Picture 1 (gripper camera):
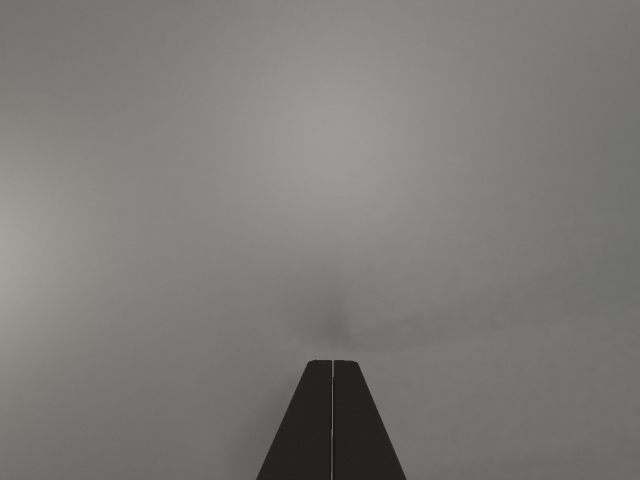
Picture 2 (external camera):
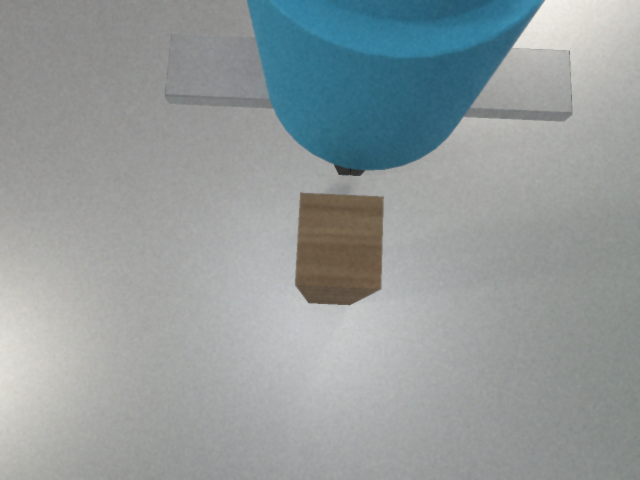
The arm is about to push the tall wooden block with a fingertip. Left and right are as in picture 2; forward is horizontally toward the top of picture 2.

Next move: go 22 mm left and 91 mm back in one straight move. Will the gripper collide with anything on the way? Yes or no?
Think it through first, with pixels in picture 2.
Path of the gripper's tip: [349, 172] to [304, 356]
Height above the table: 5 mm to 5 mm
After 13 mm, the body of the gripper hits the tall wooden block at [360, 196].
Answer: Yes
